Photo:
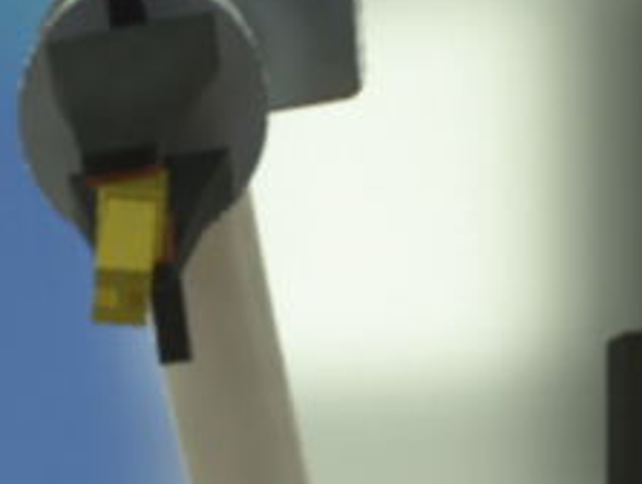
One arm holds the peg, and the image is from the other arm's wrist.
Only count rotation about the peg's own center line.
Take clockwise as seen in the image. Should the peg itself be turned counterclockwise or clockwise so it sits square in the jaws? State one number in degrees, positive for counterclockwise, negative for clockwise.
14
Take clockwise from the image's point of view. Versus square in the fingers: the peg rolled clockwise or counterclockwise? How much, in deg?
Clockwise, 14°
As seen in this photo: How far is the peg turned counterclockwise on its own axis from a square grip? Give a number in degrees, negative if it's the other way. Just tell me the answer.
-14
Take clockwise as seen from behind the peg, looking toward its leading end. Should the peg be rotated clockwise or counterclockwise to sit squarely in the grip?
Clockwise
